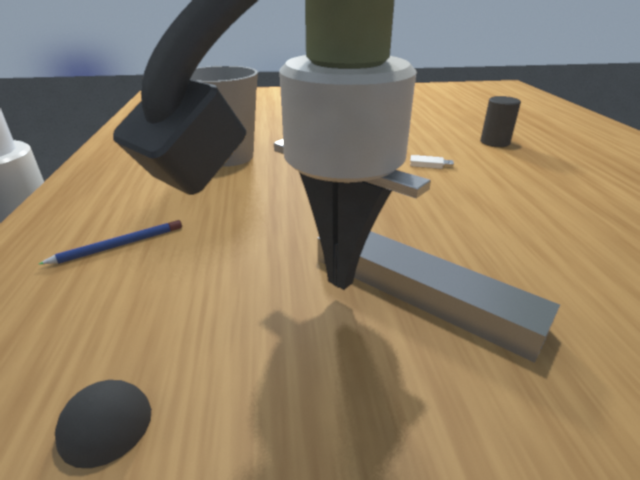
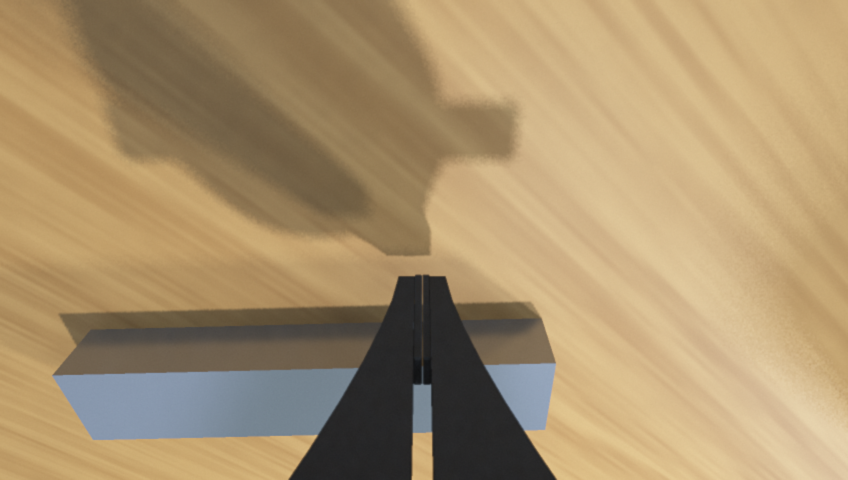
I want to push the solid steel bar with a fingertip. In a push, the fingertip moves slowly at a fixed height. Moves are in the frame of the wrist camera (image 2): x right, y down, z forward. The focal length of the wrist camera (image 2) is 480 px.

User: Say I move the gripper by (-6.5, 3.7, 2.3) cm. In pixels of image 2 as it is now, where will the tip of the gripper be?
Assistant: (240, 384)

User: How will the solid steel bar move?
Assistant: It slides, and turns counterclockwise by about 10° (seen from above).

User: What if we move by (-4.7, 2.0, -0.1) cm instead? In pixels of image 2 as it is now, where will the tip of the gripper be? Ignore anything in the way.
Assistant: (269, 352)
